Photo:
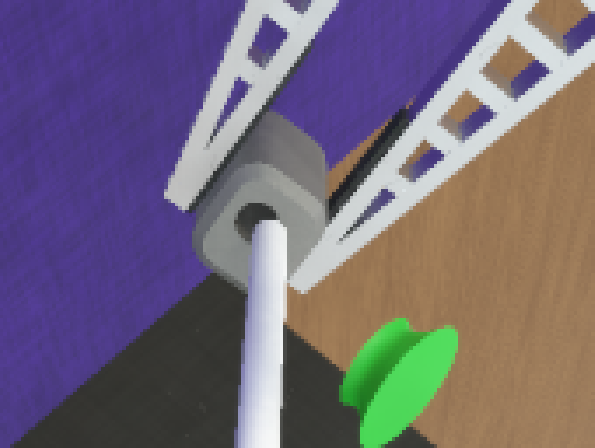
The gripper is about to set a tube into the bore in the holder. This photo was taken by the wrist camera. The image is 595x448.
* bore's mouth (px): (257, 223)
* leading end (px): (270, 236)
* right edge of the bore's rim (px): (279, 225)
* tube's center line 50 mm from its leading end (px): (261, 376)
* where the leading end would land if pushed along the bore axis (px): (270, 231)

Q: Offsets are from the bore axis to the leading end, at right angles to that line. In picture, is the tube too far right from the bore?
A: Yes

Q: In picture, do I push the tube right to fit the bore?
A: No
